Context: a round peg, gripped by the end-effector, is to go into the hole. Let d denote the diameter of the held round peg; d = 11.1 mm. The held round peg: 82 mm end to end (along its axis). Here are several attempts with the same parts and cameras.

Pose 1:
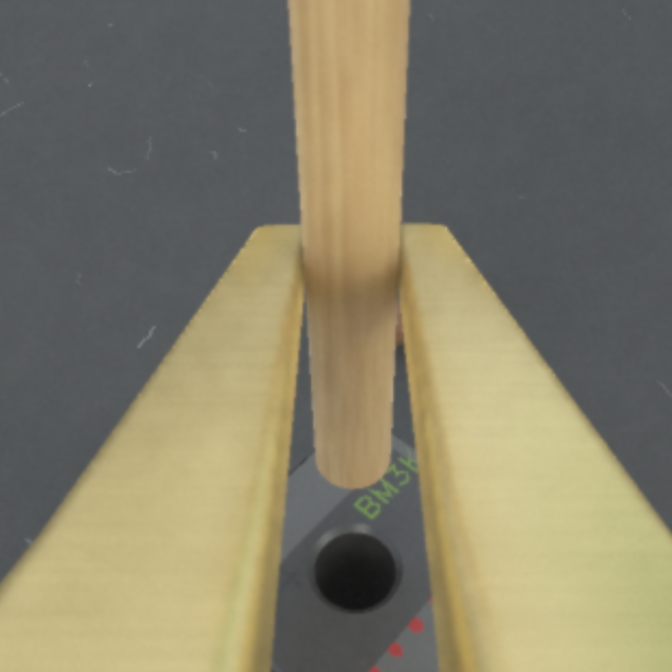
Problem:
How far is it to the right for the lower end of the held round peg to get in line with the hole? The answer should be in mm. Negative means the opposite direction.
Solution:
0
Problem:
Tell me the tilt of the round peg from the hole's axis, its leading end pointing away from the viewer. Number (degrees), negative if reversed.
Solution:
0
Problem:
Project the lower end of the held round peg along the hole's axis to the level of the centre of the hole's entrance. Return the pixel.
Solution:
(353, 510)

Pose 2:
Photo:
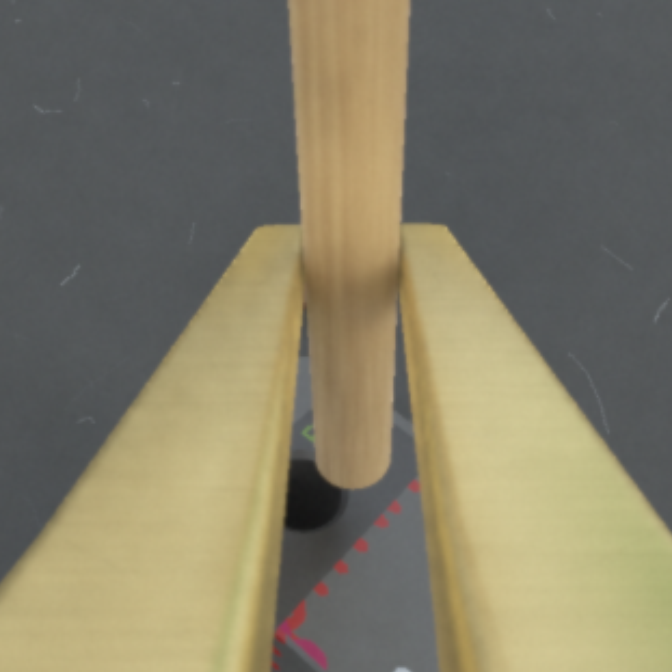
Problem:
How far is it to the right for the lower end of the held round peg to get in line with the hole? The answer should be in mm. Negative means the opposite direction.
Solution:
-6
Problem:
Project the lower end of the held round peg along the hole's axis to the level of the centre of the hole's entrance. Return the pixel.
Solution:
(343, 492)

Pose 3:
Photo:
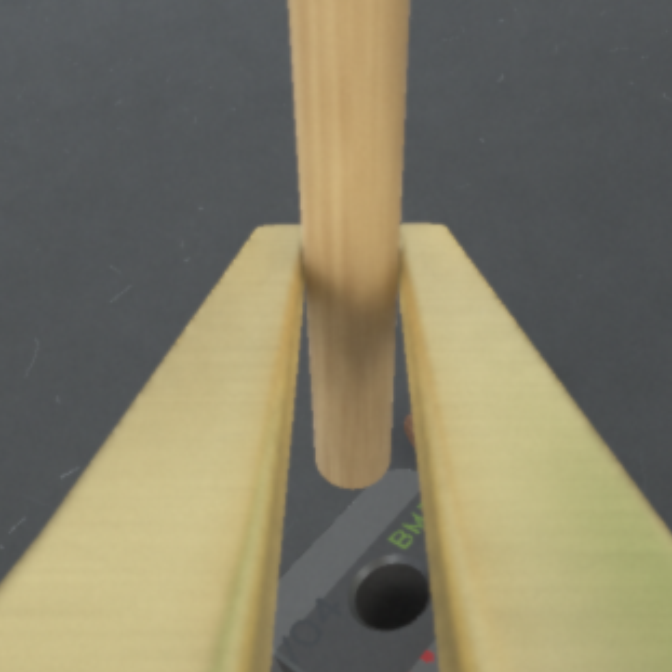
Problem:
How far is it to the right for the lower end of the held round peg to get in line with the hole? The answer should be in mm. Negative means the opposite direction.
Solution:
-2
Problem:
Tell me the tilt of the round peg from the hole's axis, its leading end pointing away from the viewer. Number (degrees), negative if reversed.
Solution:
+15
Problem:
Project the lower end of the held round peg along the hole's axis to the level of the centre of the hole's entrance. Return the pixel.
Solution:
(399, 583)

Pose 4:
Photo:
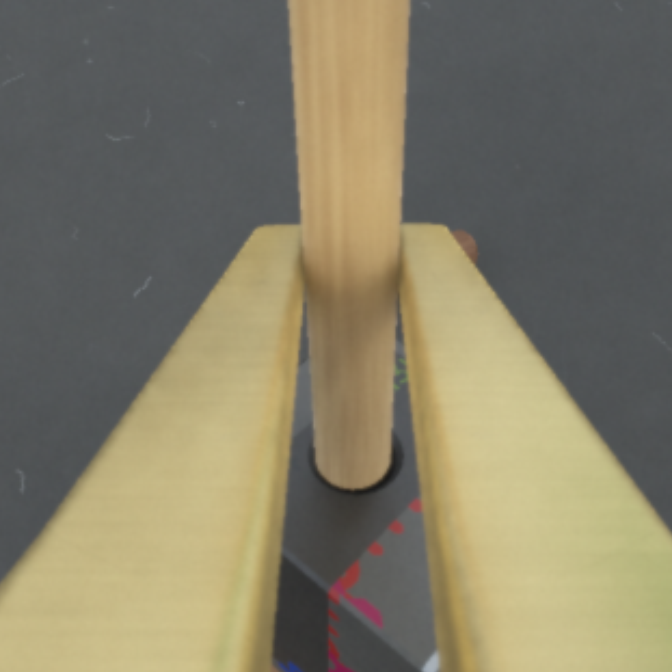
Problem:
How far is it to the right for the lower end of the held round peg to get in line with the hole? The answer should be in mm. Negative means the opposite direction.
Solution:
0
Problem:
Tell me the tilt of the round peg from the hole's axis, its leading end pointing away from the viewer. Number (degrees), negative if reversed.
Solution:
+3
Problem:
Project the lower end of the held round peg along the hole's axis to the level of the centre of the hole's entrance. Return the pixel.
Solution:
(352, 464)

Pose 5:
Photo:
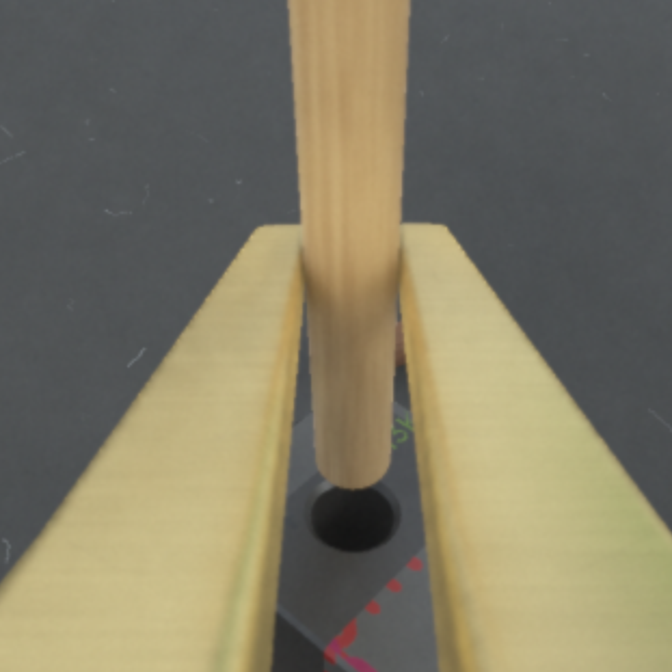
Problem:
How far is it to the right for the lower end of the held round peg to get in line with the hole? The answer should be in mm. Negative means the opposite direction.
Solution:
0
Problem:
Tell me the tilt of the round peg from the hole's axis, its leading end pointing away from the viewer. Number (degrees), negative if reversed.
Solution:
+9
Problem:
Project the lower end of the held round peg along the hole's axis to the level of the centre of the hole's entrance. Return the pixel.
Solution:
(351, 489)

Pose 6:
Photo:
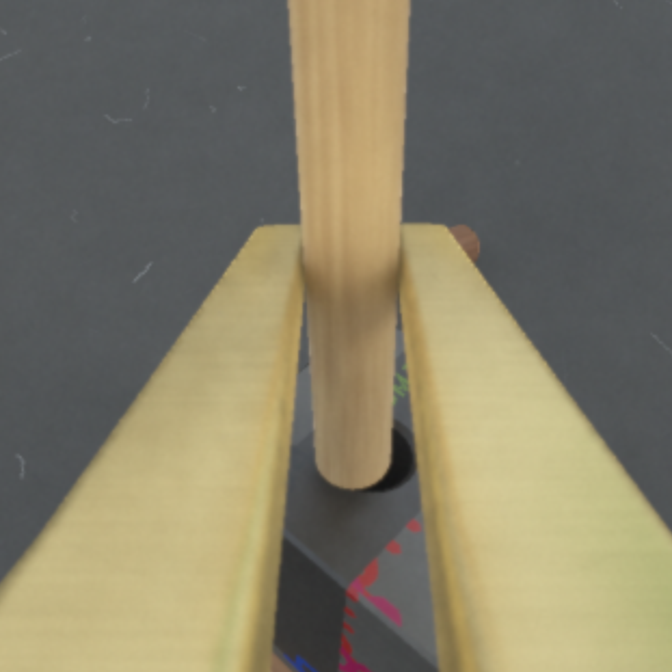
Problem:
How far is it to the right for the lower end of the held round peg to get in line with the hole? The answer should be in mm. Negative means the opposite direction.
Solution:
+3
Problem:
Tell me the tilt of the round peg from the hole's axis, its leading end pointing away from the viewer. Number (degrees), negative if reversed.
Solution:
+2
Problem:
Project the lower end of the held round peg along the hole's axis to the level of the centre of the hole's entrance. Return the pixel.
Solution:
(352, 463)

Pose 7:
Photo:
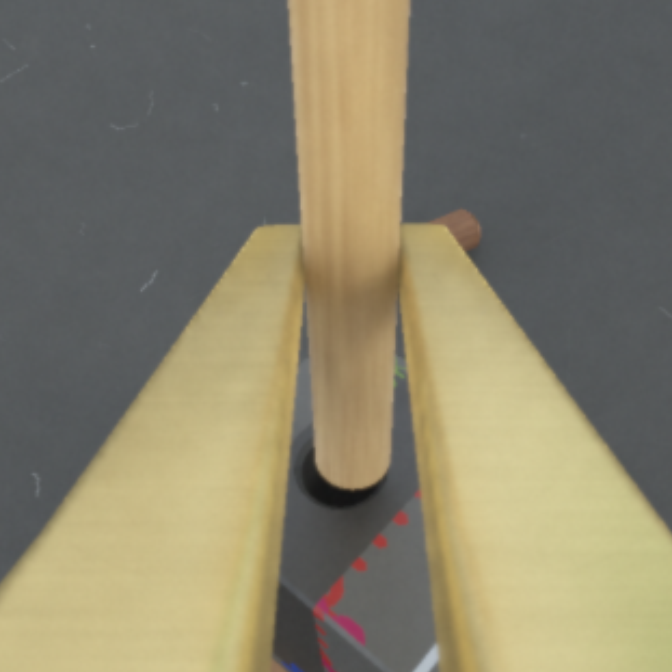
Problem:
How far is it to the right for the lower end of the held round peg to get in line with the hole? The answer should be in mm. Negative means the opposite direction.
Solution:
-2
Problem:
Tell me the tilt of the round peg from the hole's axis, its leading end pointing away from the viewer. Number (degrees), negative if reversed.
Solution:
0
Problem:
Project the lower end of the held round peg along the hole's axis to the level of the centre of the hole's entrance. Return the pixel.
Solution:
(354, 474)

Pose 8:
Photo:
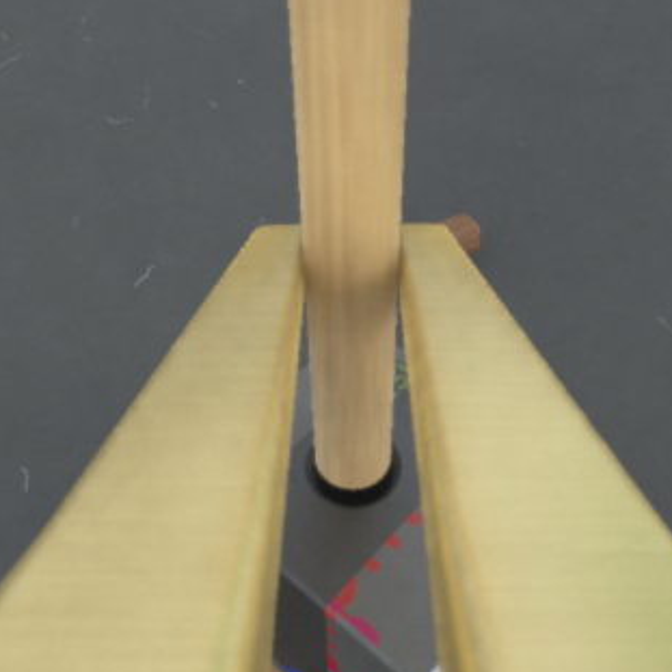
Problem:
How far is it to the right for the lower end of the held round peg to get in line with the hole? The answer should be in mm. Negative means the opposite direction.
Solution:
0
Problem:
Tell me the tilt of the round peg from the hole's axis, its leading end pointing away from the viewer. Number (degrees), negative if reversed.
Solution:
0
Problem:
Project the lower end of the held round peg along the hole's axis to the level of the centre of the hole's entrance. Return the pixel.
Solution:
(353, 465)
